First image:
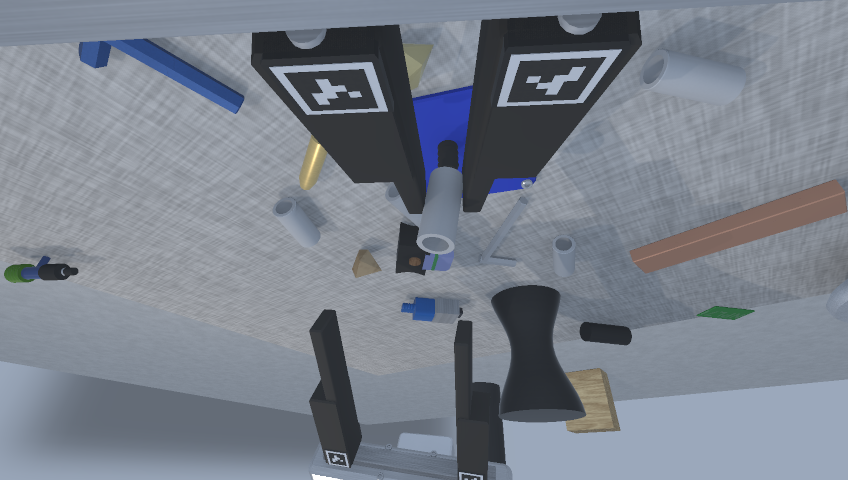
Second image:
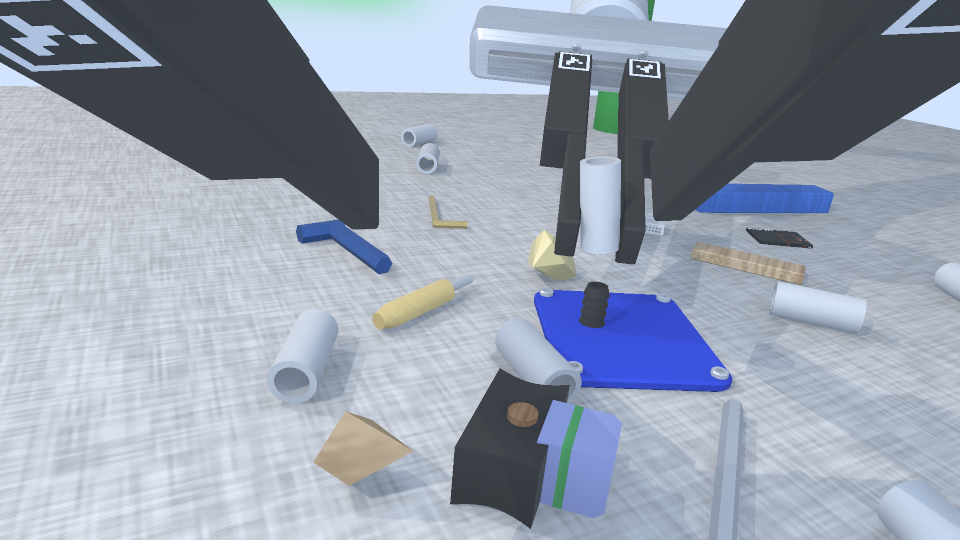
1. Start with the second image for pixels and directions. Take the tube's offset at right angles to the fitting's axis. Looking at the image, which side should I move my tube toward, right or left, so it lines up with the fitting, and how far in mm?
Right, 1.7 mm

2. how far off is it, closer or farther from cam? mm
farther, 8.8 mm

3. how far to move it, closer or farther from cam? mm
closer, 8.8 mm

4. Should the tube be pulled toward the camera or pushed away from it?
pulled

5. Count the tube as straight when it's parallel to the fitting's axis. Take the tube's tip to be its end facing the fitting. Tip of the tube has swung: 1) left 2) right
2
